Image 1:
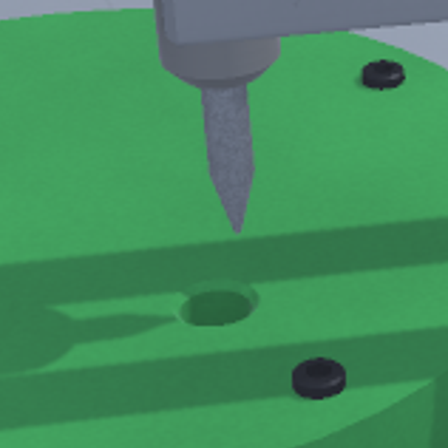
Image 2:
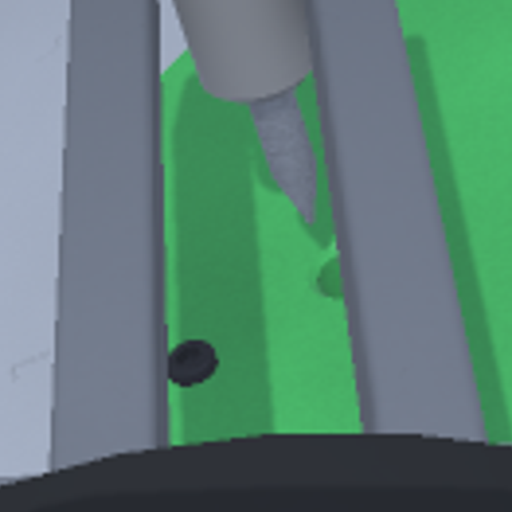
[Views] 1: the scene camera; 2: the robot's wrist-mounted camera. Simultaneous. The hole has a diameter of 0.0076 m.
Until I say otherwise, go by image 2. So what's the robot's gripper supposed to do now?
Swing the grasped probe's tail end 3° left, pivoting on its leading end. Move the grasped probe 2.0 mm right and 2.6 mm away from the camera. Then push it straight in.
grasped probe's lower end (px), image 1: (237, 232)
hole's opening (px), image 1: (215, 302)
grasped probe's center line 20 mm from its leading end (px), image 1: (220, 54)
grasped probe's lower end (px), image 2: (311, 222)
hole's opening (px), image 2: (350, 267)
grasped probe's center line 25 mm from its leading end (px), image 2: (245, 19)
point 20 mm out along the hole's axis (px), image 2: (293, 118)
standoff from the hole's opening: 9.2 mm
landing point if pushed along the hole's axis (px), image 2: (337, 289)
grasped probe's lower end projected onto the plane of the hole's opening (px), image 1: (244, 307)
